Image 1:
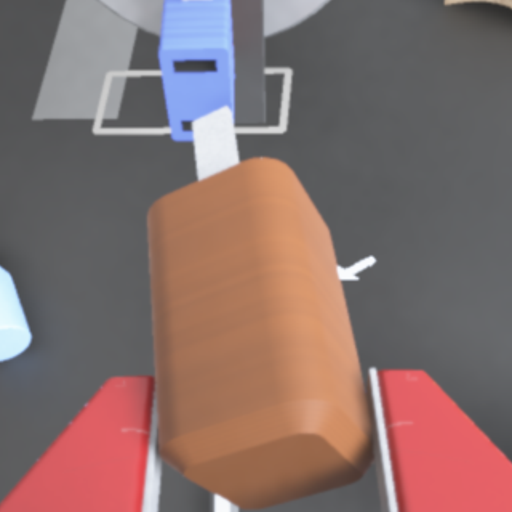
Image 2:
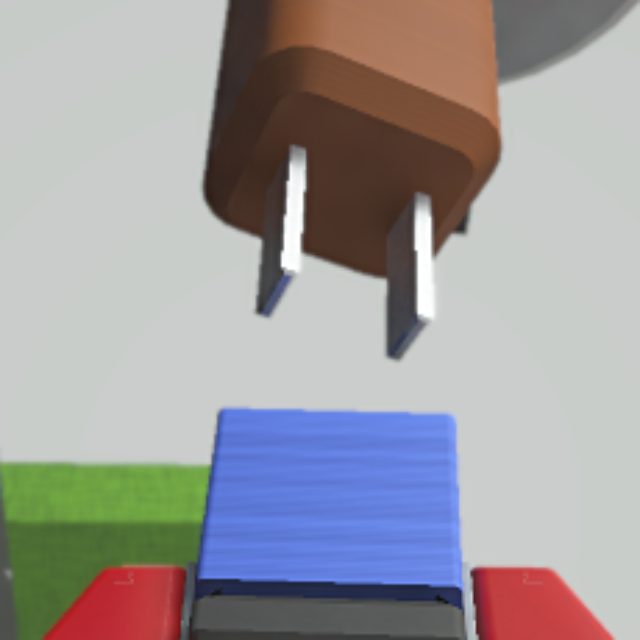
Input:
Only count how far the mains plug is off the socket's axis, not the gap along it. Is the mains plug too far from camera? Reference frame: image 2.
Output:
No

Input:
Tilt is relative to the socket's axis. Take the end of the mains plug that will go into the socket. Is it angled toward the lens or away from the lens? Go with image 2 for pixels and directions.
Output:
Away from the lens

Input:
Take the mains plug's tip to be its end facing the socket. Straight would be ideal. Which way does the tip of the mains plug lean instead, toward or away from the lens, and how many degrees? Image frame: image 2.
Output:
Away from the lens, 6°

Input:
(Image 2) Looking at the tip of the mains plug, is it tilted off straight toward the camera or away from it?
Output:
Away
